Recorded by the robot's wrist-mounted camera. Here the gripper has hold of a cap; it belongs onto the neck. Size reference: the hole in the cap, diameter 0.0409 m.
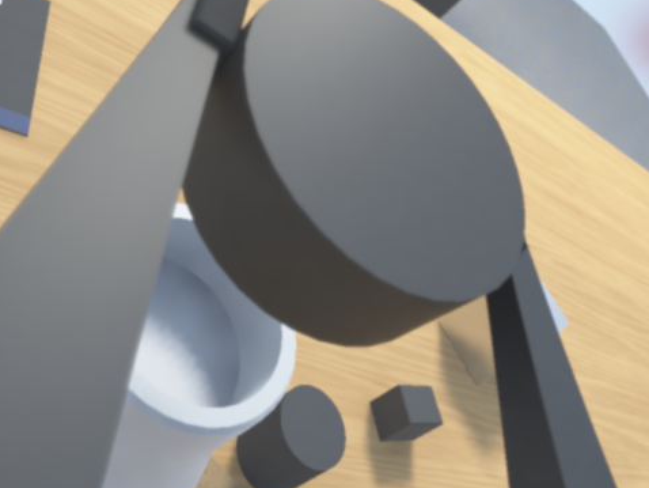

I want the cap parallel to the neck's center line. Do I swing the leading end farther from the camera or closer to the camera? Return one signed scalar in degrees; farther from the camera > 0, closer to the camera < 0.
-10
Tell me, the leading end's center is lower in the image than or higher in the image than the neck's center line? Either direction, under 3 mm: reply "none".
none
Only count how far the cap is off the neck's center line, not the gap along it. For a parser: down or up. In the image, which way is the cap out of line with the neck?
up
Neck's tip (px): [200, 305]
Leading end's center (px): [325, 185]
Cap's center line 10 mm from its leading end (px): [370, 150]
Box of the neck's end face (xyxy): [86, 203, 294, 426]
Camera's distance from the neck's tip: 11.8 cm
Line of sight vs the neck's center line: 43°
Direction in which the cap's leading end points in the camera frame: [-0.62, 0.51, 0.59]
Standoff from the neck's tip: 32.7 mm
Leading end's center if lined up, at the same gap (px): [331, 195]
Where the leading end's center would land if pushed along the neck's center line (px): [196, 295]
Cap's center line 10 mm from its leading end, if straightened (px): [373, 144]
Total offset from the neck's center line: 1.7 mm
